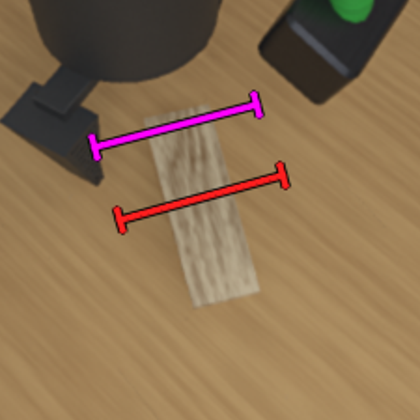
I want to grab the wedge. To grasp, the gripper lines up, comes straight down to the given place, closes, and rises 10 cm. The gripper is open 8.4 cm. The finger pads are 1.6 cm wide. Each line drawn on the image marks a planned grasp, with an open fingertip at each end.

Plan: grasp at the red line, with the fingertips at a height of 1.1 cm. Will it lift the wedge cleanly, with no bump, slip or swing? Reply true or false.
true
